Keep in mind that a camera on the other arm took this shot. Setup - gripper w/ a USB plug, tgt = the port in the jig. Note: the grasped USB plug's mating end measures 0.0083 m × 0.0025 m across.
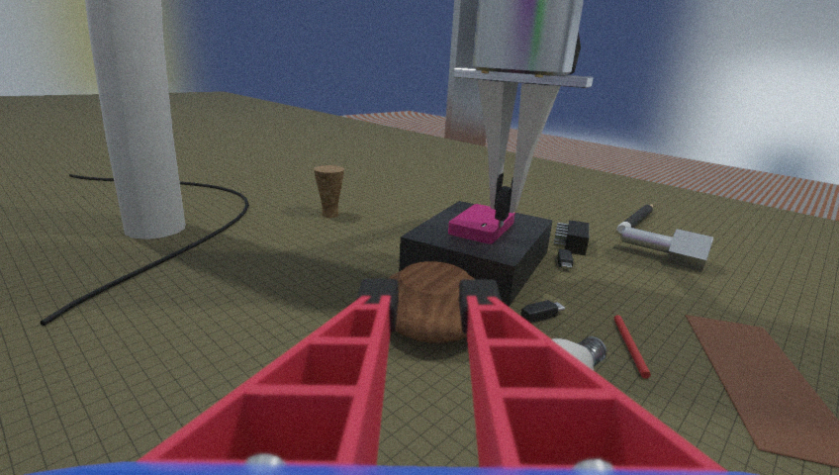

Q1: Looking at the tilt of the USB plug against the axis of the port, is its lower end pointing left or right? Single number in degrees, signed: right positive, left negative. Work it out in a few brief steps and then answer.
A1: Lower end at (500, 226)
30 mm back along its center line: (505, 188)
If it were straight, that would be at (505, 187)
The difference has a component of 0.3 px right
At about 1.42 px/mm, that's 0.3 / 1.42 = 0.2 mm
Its back end leans asin(0.2 / 30) = 0° that way
Final answer: 0
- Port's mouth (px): (484, 224)
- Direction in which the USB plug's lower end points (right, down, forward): [-0.04, 0.87, 0.49]
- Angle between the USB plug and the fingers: 7°

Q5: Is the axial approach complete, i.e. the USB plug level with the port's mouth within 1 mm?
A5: Yes
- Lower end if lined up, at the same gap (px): (484, 223)
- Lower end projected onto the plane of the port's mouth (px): (500, 226)
